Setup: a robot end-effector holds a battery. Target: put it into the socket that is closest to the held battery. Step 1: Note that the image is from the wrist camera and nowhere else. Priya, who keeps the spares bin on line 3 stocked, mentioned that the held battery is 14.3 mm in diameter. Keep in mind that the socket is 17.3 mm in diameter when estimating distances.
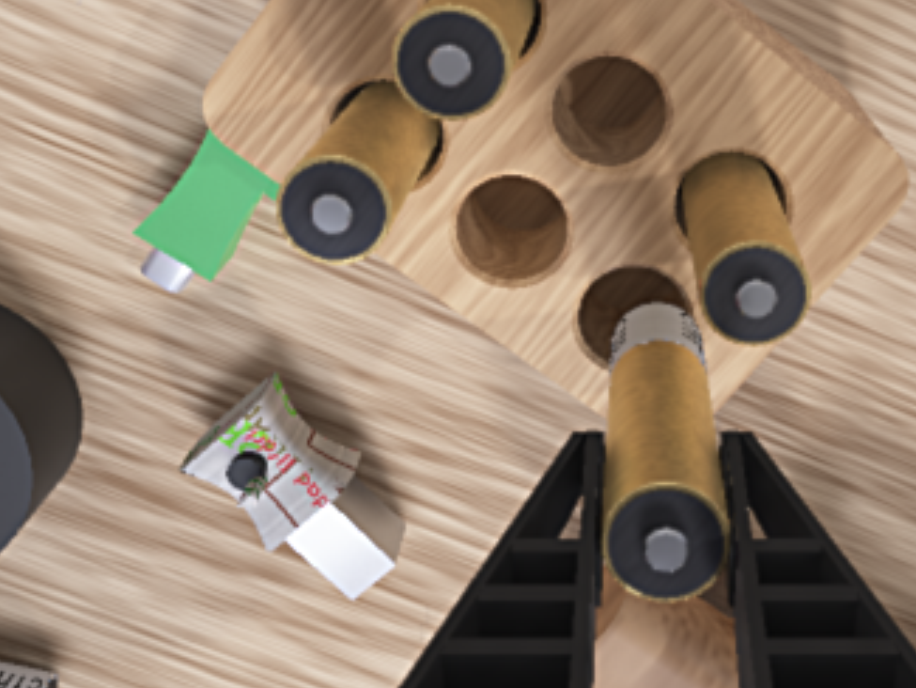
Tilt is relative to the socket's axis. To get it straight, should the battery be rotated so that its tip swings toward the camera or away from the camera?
Toward the camera

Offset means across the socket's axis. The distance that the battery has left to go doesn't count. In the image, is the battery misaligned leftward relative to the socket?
No

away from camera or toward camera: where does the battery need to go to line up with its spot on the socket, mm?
toward camera, 4 mm
